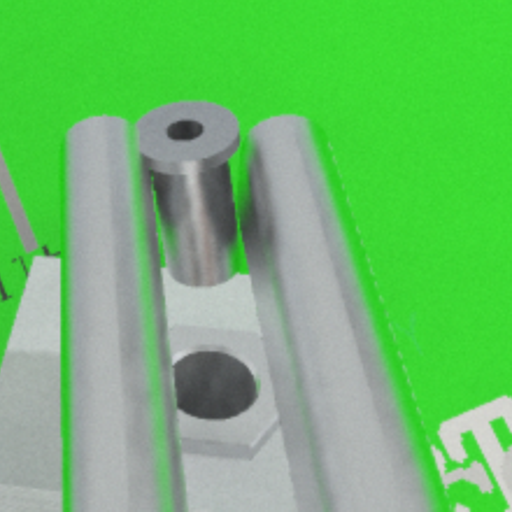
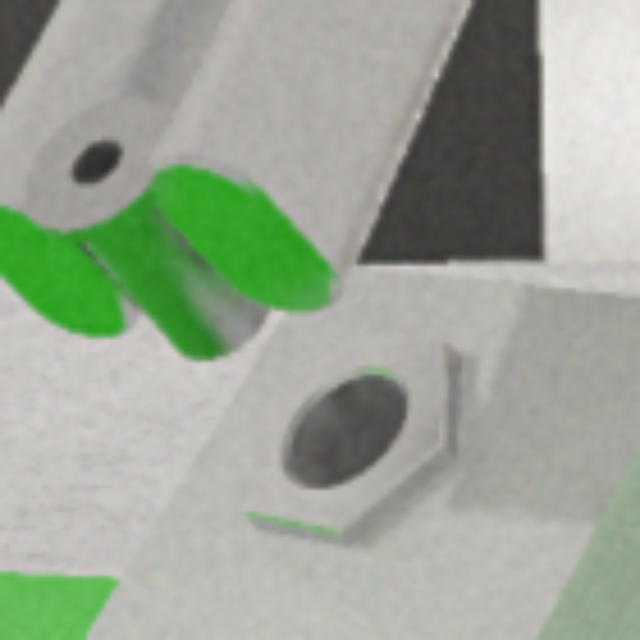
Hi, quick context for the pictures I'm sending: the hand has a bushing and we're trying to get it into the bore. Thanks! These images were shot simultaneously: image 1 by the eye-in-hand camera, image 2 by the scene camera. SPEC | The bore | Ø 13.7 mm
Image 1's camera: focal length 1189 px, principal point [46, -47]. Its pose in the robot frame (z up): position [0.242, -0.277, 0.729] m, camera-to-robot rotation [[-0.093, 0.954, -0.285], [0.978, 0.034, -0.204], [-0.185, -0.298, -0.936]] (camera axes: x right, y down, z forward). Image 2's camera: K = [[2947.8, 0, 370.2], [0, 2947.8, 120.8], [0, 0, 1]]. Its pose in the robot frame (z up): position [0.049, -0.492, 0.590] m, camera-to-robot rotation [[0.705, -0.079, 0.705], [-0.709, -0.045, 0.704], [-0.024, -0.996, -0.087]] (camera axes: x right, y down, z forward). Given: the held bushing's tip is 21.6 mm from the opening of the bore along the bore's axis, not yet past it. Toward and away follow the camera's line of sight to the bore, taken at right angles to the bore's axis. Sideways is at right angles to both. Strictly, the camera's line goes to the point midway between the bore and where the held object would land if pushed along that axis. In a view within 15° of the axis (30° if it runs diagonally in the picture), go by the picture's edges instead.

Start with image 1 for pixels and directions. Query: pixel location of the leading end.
[203, 261]
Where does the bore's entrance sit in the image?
[210, 381]
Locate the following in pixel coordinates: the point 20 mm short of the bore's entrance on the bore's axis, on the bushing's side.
[210, 280]
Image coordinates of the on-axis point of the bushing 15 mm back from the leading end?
[191, 178]
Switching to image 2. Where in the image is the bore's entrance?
[344, 426]
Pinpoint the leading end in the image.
[221, 313]
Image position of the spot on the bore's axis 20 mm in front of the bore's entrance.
[233, 304]
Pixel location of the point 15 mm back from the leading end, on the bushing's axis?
[142, 217]
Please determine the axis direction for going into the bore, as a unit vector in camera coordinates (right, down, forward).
[0.52, 0.64, 0.57]
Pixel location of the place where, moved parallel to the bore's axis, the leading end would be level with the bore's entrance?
[342, 445]
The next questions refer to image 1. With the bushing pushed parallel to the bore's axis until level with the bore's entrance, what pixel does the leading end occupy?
[204, 369]
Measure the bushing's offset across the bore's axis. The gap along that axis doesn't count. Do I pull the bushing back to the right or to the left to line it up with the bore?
right
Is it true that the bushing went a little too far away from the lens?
Yes
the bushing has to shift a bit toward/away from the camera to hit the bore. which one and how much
toward, 2.2 mm
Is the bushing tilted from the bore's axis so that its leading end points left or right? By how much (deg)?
6° right
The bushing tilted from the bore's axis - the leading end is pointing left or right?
Right
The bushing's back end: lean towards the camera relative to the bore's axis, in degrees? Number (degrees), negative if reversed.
-1
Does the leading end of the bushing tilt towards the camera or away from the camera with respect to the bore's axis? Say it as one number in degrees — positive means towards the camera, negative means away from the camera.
1
